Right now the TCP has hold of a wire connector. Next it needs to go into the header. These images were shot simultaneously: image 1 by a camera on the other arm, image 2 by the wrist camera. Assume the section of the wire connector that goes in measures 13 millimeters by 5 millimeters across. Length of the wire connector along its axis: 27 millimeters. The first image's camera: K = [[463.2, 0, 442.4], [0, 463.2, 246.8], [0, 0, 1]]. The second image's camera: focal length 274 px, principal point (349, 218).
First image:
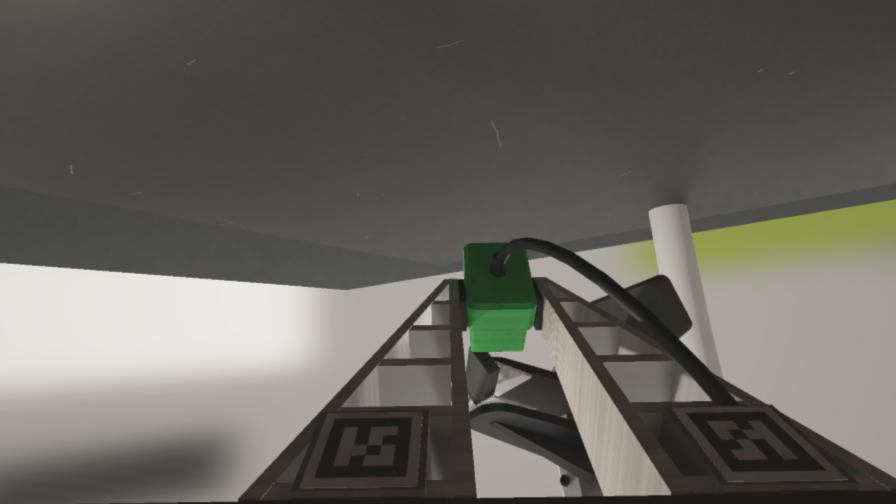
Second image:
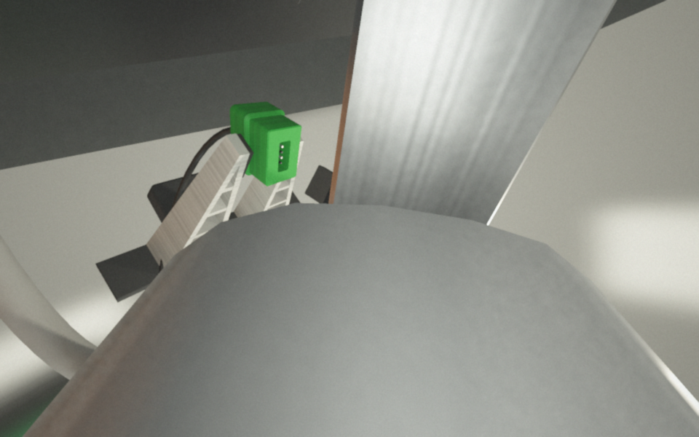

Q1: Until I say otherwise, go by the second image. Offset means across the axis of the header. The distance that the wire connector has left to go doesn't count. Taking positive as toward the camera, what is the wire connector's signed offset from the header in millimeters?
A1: -4.2 mm
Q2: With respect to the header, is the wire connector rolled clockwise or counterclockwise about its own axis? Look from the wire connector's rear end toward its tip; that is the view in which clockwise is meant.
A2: Clockwise
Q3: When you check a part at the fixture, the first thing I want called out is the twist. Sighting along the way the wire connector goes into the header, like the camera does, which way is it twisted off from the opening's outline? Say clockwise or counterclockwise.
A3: clockwise
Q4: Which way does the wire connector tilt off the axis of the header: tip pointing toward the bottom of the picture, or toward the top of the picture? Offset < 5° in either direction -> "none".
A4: none
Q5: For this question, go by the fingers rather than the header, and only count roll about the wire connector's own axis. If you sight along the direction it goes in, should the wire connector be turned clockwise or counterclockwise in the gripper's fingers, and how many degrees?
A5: Counterclockwise, 30 degrees
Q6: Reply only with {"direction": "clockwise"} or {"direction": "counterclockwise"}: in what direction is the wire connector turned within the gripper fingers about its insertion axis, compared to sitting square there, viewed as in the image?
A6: {"direction": "clockwise"}
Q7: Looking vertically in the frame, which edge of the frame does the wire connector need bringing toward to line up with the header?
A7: The top edge
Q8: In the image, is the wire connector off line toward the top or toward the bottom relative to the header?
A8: Toward the bottom
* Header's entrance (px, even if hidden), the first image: (494, 321)
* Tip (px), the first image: (484, 357)
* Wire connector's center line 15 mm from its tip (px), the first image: (480, 380)
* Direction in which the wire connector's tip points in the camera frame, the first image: [0.05, -0.74, -0.67]
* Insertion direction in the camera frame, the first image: [-0.02, -0.74, -0.68]
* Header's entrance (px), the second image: (284, 156)
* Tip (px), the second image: (314, 180)
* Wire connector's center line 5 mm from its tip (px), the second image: (323, 185)
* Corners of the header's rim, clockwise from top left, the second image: (279, 142), (290, 140), (288, 169), (277, 172)
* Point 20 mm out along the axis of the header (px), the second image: (317, 179)
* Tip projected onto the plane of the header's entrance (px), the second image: (288, 162)
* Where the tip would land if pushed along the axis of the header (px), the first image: (486, 329)
